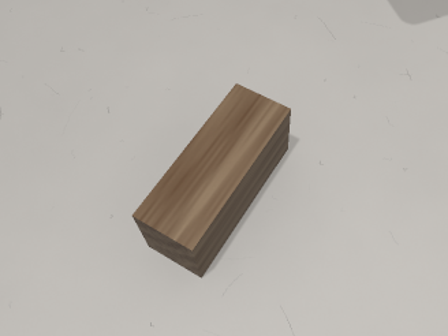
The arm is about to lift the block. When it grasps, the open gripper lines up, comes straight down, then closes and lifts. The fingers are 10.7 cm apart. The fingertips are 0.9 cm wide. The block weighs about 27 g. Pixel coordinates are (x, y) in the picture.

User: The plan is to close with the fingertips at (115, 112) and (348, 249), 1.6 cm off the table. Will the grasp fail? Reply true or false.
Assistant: false
